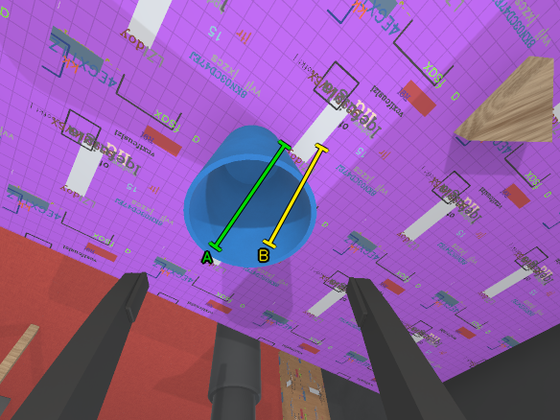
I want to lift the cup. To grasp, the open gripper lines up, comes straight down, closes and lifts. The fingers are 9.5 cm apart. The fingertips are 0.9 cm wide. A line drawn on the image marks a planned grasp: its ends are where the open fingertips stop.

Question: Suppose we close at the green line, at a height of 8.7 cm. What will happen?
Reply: It's held firmly, and lifts cleanly.
